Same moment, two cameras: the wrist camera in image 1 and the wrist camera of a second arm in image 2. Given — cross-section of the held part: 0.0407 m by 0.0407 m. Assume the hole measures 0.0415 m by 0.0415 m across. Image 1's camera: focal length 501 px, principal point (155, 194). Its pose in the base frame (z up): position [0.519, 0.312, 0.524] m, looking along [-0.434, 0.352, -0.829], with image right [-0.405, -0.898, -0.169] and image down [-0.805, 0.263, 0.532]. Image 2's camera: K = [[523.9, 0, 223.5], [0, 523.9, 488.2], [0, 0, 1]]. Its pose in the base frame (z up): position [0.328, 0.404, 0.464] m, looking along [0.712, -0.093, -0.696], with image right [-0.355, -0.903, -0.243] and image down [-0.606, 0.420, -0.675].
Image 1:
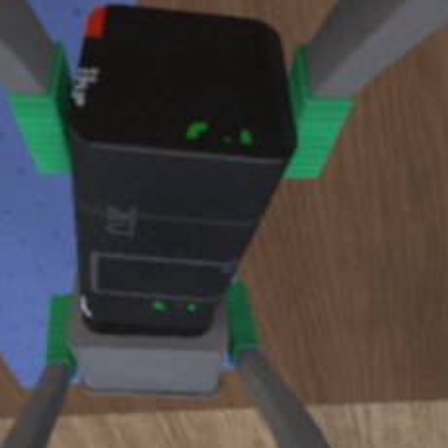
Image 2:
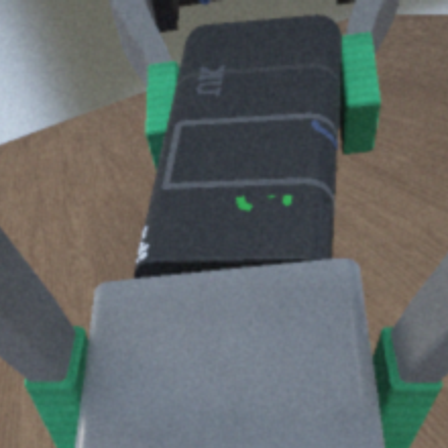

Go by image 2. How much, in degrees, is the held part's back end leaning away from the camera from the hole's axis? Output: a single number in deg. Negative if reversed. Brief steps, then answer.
Leading end at (237, 327)
50 mm back along its center line: (256, 173)
If it were straight, that would be at (234, 178)
The difference has a component of 5.5 px closer to the camera
At about 3.57 px/mm, that's 5.5 / 3.57 = 1.5 mm
Its back end leans asin(1.5 / 50) = 2° that way, so its leading end points farther from the camera
Answer: -2
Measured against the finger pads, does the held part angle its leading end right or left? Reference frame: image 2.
left
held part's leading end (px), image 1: (150, 262)
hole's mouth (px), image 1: (150, 275)
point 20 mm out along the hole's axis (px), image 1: (148, 243)
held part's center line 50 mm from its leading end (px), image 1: (168, 162)
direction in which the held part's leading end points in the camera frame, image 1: [-0.09, 0.58, 0.81]
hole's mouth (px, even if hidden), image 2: (236, 356)
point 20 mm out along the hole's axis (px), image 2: (235, 287)
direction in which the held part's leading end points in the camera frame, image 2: [-0.11, 0.93, -0.36]
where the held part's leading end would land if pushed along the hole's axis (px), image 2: (237, 356)
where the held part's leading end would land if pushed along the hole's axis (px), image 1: (151, 274)
